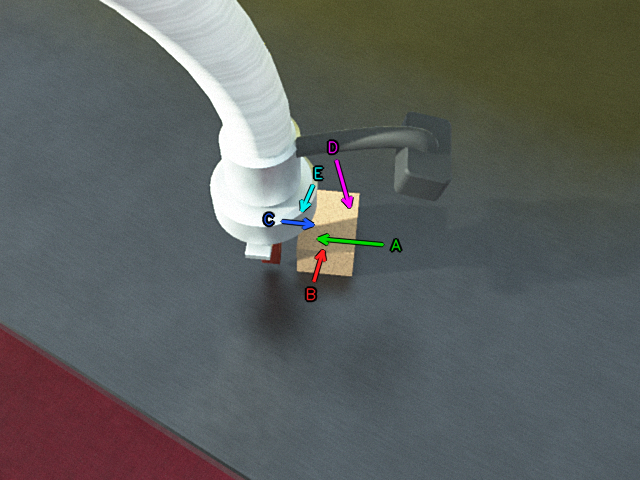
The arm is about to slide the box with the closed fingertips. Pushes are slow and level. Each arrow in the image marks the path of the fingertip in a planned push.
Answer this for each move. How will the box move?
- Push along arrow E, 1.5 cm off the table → It slides, and turns counterclockwise by about 15° (seen from above).
